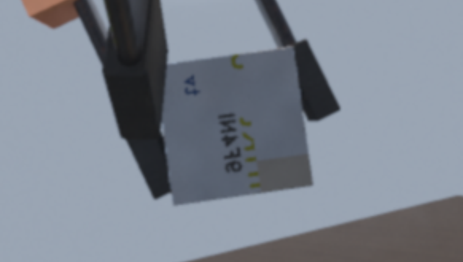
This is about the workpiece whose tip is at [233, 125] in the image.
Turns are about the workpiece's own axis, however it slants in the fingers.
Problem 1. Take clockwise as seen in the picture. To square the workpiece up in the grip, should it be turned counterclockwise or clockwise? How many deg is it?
Counterclockwise, 18 degrees
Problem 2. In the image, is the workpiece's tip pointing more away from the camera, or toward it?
Toward
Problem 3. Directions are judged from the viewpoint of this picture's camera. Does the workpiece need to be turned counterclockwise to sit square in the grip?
Yes
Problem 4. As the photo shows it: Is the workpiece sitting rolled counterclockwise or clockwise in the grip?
Clockwise
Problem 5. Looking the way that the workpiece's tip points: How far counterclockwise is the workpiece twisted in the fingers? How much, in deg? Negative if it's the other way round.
18
